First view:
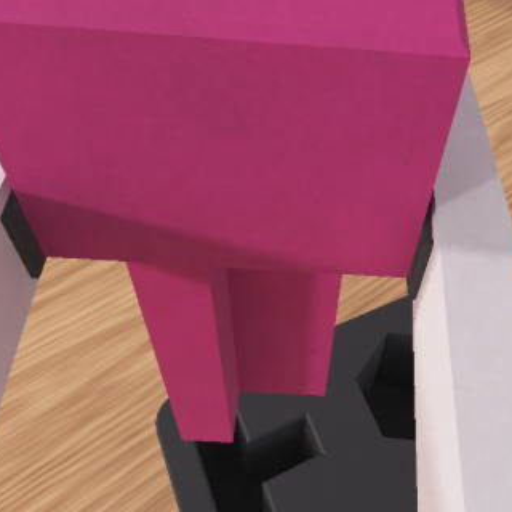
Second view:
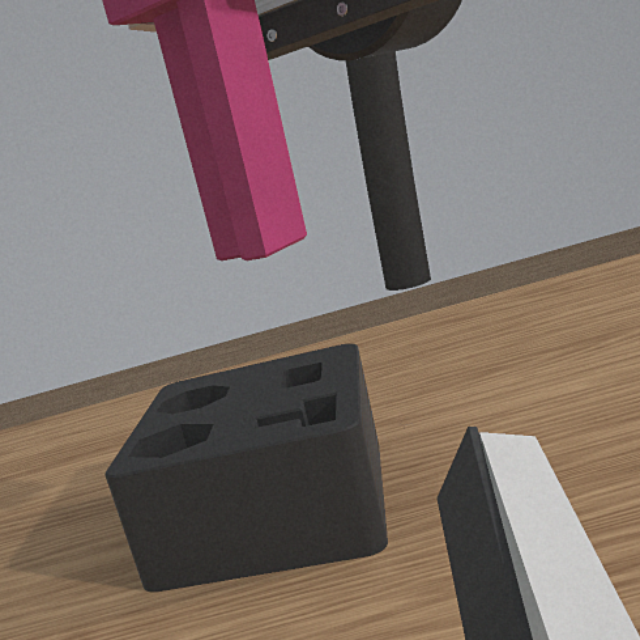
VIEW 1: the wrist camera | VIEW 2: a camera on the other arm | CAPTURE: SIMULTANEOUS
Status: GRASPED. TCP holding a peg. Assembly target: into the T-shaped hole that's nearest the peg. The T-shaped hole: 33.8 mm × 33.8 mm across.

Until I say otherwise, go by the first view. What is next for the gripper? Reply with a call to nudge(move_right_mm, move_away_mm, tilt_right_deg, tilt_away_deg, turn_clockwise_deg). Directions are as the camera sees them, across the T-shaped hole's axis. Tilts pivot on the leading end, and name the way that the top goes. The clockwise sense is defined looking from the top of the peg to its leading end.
nudge(-0.2, 0.3, 0, 0, -27)
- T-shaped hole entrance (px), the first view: (263, 458)
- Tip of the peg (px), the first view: (260, 375)
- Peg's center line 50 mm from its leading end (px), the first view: (255, 268)
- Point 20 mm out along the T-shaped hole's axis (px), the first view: (262, 437)
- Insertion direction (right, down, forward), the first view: [-0.09, 0.66, 0.75]
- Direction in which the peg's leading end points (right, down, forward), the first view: [-0.09, 0.66, 0.75]
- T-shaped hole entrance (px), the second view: (294, 414)
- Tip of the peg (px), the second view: (254, 253)
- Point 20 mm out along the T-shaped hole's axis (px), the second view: (283, 367)
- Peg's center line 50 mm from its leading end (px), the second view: (220, 116)
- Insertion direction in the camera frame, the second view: [0.26, 0.90, 0.35]
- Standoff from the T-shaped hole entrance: 66.0 mm
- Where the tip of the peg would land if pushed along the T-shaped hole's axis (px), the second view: (294, 413)
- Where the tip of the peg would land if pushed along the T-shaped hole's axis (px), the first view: (263, 459)
